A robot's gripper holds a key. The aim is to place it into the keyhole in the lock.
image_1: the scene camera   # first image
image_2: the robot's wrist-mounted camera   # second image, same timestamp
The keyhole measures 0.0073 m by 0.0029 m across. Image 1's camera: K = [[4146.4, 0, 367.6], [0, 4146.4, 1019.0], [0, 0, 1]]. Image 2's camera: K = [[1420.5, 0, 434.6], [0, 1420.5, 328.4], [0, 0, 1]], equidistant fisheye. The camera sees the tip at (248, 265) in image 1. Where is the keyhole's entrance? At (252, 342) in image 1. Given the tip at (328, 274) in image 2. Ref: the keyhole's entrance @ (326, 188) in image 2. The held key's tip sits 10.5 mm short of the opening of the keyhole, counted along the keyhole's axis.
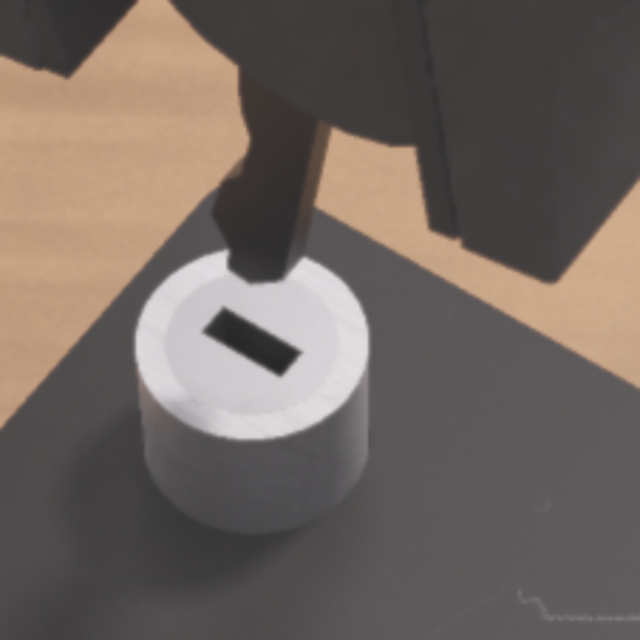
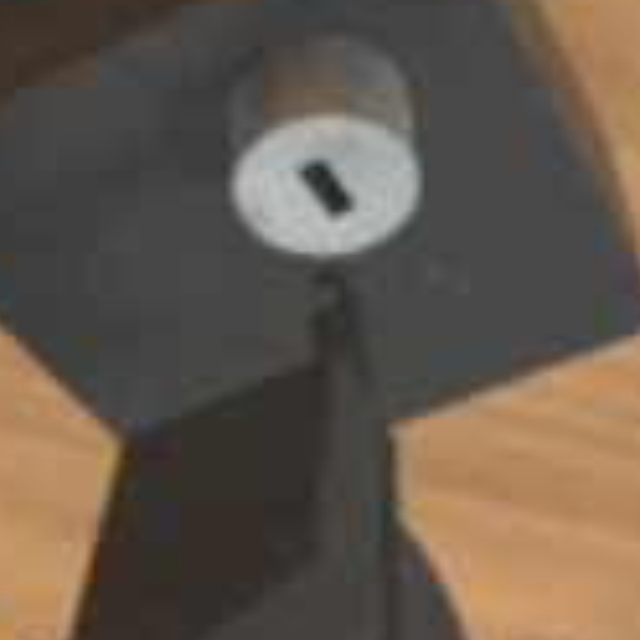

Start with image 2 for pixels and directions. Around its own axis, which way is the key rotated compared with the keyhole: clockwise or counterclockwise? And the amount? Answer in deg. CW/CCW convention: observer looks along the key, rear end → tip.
1° counterclockwise
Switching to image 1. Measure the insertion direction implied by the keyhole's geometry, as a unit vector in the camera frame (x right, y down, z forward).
[0.00, 0.45, 0.89]
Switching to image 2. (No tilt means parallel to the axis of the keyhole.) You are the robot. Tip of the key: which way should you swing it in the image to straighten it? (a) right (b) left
a
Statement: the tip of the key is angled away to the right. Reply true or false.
false
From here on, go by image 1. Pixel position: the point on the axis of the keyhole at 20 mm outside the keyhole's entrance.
(244, 170)
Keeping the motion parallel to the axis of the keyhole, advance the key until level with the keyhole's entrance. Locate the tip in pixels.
(252, 352)
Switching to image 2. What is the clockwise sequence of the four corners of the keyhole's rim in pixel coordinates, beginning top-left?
(294, 168), (322, 156), (358, 207), (331, 219)
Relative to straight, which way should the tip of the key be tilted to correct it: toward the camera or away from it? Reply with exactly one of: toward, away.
away
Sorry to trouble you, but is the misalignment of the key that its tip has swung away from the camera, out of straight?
No
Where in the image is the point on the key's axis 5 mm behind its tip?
(335, 320)
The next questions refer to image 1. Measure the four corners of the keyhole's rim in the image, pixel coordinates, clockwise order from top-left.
(223, 306), (303, 352), (281, 379), (200, 332)
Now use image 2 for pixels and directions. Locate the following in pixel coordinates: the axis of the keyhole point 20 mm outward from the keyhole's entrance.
(338, 347)
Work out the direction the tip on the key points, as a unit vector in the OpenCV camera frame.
[-0.17, -0.82, 0.55]
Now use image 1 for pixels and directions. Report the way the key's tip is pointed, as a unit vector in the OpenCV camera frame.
[-0.13, 0.36, 0.92]
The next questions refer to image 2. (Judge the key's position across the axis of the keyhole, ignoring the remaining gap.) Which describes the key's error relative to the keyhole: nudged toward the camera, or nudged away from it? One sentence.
It's nudged away from the camera.
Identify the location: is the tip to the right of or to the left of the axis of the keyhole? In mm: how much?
0.4 mm left
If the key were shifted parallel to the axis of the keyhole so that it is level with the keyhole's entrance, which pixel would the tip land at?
(322, 195)
